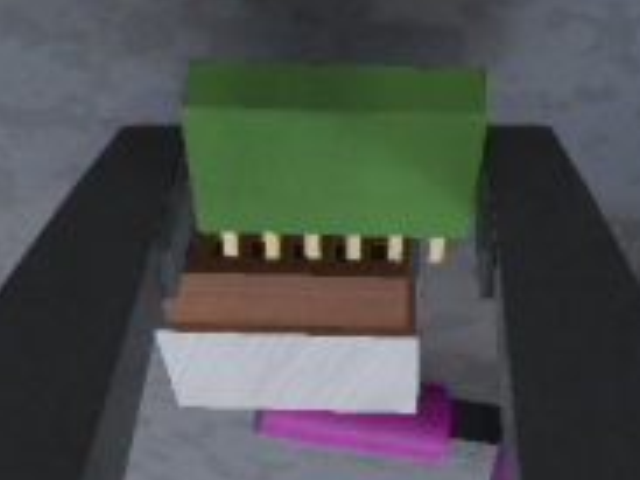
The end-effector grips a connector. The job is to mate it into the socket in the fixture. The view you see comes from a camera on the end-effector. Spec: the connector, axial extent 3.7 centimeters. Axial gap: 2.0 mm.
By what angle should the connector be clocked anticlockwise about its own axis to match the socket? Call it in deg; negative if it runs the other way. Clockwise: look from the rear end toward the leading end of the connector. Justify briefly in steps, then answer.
Across its leading end, its midline runs from [225, 250] to [440, 255]
Matched to the socket, that would run from [226, 247] to [440, 258]
So it's rolled about 2° anticlockwise
Answer: -2
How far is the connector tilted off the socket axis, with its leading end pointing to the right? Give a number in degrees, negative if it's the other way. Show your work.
Leading end at [333, 252]
30 mm back along its center line: [335, 123]
If it were straight, that would be at [321, 118]
The difference has a component of 13.4 px to the right
At about 9.29 px/mm, that's 13.4 / 9.29 = 1.4 mm
Its rear end leans asin(1.4 / 30) = 3° that way, so its leading end points to the left
Answer: -3
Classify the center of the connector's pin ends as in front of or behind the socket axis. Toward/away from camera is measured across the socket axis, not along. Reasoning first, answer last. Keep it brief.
Leading end at [333, 252], socket at [281, 249]
Gap along the axis ≈ 2.0 mm
Pushed straight in, it lands at [334, 260]
Its miss has a component of 20.2 px toward the viewer
Scale that way ≈ 7.45 px/mm
Offset = 20.2 / 7.45 = 2.7 mm
Answer: In front
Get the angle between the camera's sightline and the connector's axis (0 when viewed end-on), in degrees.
26°
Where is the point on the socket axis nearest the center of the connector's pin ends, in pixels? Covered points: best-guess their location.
[280, 241]
